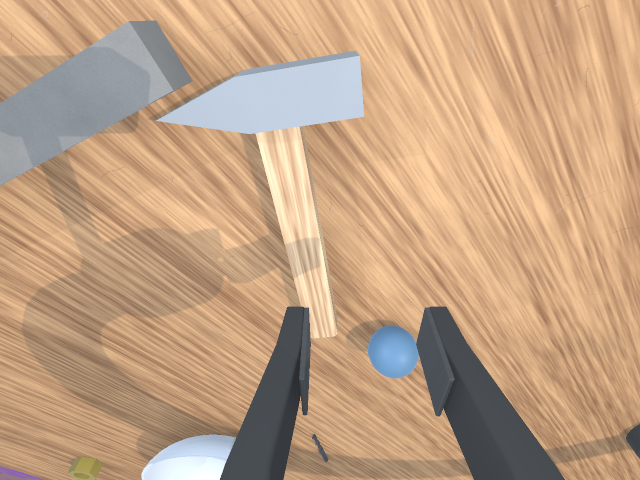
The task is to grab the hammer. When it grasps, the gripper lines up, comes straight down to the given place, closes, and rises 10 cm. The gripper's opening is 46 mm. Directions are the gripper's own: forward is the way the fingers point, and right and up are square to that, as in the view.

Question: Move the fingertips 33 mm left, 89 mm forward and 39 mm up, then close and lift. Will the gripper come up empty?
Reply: No.

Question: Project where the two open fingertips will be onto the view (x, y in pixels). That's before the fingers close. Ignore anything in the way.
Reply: (257, 161) and (336, 160)

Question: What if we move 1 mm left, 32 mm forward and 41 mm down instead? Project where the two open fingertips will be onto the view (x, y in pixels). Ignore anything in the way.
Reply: (313, 330) and (393, 330)

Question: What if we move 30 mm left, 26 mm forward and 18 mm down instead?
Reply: (256, 309) and (344, 309)

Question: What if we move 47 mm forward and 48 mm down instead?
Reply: (315, 318) and (389, 318)

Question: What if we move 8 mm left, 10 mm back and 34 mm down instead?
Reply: (295, 393) and (396, 393)

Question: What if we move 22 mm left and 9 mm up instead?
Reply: (255, 312) and (368, 312)

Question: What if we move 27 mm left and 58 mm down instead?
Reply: (261, 399) and (349, 400)
